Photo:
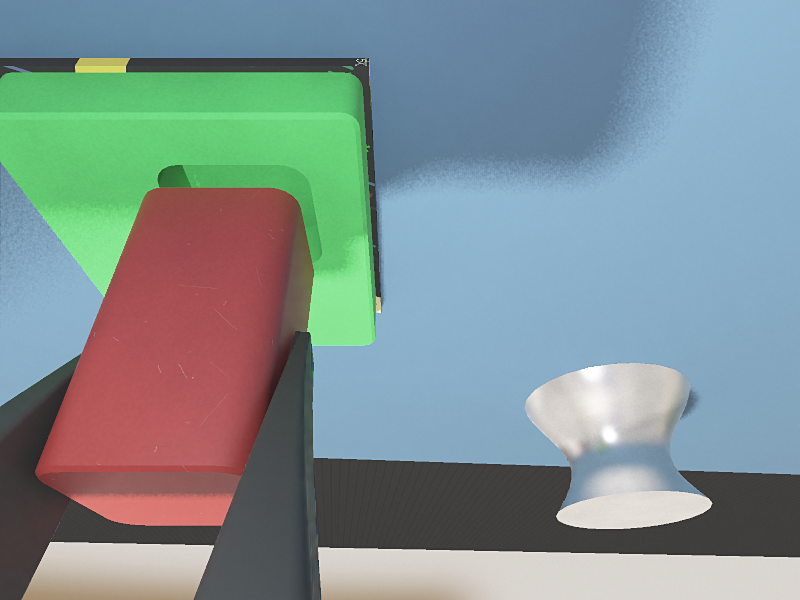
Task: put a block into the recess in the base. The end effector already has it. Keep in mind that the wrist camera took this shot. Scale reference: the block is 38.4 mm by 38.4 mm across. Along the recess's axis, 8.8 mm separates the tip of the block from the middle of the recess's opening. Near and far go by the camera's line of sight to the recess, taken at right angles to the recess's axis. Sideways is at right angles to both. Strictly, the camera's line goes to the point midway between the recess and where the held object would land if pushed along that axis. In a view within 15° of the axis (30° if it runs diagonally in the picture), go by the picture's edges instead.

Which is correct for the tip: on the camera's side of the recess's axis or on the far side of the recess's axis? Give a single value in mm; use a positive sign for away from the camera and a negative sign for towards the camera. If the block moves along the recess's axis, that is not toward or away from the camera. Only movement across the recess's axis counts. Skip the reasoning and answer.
-1.5
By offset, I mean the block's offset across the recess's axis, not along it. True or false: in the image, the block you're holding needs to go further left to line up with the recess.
False
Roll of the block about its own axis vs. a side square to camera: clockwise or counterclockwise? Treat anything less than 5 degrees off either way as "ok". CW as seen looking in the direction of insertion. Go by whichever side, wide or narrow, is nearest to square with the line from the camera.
counterclockwise
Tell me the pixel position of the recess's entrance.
[246, 220]
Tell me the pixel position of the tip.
[236, 239]
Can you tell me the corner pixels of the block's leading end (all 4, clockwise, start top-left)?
[140, 187], [294, 187], [314, 281], [189, 281]
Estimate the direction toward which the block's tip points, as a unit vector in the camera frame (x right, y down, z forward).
[0.00, -0.81, 0.58]
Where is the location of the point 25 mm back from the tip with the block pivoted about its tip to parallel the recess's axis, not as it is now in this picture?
[217, 317]
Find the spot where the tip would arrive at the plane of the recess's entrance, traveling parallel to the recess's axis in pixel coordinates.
[241, 215]
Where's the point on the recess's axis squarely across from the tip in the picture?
[240, 244]
